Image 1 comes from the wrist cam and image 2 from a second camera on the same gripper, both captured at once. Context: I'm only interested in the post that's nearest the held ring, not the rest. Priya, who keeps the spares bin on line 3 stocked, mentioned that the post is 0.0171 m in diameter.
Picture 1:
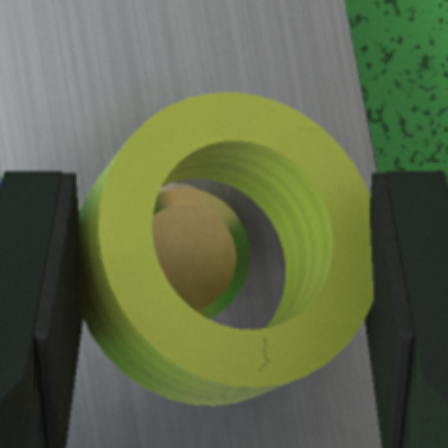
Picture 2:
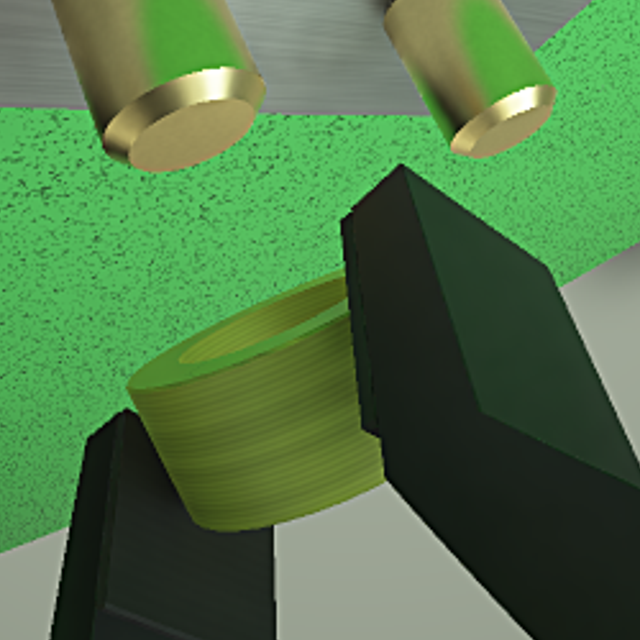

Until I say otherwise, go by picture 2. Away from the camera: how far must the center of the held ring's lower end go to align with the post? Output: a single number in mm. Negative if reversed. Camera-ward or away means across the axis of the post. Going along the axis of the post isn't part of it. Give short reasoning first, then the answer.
Leading end at [274, 317], post at [192, 137]
Gap along the axis ≈ 19.2 mm
Pushed straight on, it lands at [197, 141]
Its miss has a component of 5.7 px further from the camera
Scale that way ≈ 4.33 px/mm
Offset = 5.7 / 4.33 = 1.3 mm
=> -1.3

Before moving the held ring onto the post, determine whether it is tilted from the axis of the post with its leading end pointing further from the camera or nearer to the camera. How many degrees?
22 degrees nearer

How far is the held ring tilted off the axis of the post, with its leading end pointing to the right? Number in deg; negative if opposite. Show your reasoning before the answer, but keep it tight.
Leading end at [274, 317]
10 mm back along its center line: [320, 413]
If it were straight, that would be at [320, 416]
The difference has a component of 1.7 px to the right
At about 11.12 px/mm, that's 1.7 / 11.12 = 0.2 mm
Its rear end leans asin(0.2 / 10) = 1° that way, so its leading end points to the left
=> -1

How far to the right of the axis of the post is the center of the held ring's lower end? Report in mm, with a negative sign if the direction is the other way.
0.3
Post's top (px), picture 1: [184, 258]
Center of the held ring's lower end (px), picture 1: [204, 263]
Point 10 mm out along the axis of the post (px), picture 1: [191, 266]
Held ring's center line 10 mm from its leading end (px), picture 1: [233, 241]
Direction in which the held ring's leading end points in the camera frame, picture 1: [-0.31, 0.42, 0.85]
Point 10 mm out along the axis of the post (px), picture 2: [231, 226]
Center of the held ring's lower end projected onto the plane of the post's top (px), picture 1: [188, 247]

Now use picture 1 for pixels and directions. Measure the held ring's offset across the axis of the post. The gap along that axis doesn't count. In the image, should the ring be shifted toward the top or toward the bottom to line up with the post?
Toward the bottom

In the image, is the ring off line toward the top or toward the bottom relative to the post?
Toward the top

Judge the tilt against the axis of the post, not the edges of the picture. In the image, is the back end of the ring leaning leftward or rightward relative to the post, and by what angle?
Rightward, 12°

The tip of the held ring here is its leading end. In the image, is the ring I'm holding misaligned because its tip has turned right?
No
